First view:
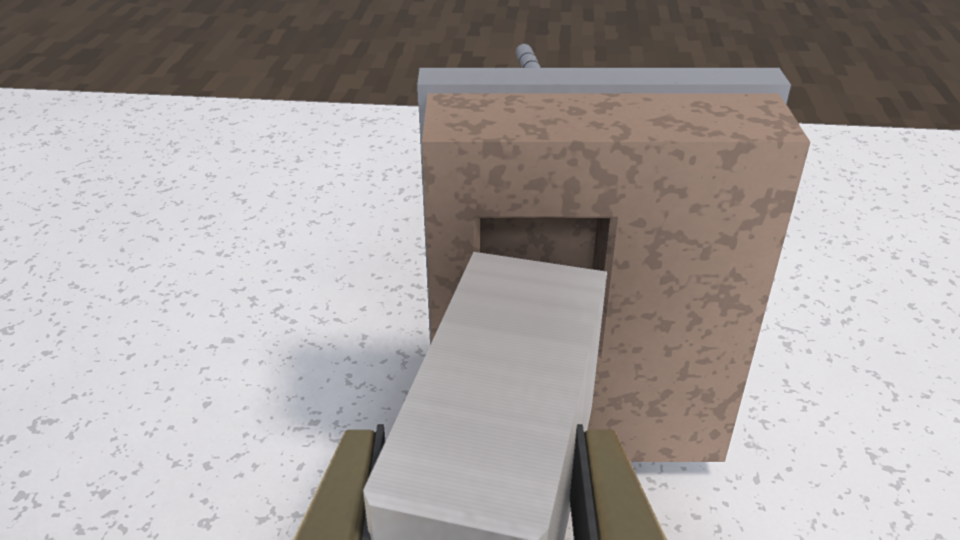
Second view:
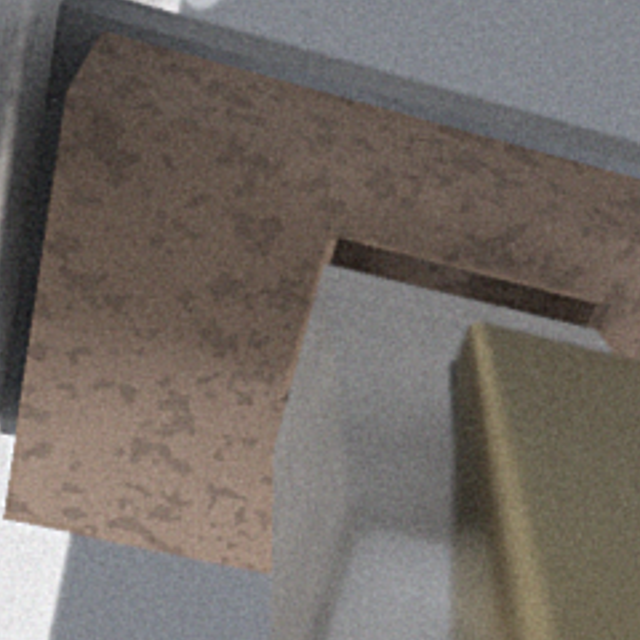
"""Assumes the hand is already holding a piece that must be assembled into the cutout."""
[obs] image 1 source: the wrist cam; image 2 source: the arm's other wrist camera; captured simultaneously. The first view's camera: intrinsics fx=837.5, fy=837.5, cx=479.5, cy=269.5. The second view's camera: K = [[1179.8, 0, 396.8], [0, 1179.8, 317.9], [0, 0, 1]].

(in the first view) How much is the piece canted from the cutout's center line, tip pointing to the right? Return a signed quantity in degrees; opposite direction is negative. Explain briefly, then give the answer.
Tip at (536, 330)
30 mm back along its center line: (491, 474)
If it were straight, that would be at (549, 483)
The difference has a component of 56.9 px to the left
At about 7.71 px/mm, that's 56.9 / 7.71 = 7.4 mm
Its rear end leans asin(7.4 / 30) = 14° that way, so its tip points to the right
Answer: 14
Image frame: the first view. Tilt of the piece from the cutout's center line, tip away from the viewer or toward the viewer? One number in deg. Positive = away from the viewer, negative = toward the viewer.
3
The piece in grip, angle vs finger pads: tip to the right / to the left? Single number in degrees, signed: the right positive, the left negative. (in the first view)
14
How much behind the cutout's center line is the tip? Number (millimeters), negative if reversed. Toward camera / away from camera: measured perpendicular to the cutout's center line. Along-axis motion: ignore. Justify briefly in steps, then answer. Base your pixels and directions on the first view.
The first view: tip at (536, 330), cutout at (541, 292)
The second view: tip at (433, 385), cutout at (440, 353)
Let g be the gap along the axis, d the offset away from the first view's camera, and s the offset to the right in the first view
s ≈ -1.3 mm
In the first view it looks 5.8 mm out along the axis: 0.63 g + 0.78 d + 0.01 s = 5.8
In the second view it looks -0.9 mm across the axis (right is positive): -0.97 d - 0.24 s = -0.9
Solving: g = 7.7 mm, d = 1.2 mm
Answer: 1.2
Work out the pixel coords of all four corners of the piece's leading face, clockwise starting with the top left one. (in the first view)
(481, 254), (600, 272), (587, 399), (480, 379)
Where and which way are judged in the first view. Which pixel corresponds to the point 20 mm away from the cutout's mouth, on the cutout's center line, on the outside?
(549, 378)
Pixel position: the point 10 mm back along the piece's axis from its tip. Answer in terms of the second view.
(445, 429)
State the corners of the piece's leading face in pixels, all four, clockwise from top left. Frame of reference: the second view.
(331, 272), (582, 333), (526, 489), (285, 437)
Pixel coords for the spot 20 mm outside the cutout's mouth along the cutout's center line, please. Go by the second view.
(446, 479)
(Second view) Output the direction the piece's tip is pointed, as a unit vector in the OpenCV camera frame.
[-0.09, -0.35, 0.93]
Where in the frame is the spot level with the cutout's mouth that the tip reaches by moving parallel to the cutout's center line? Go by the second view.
(431, 341)
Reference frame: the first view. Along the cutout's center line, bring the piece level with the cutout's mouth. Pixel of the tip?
(534, 299)
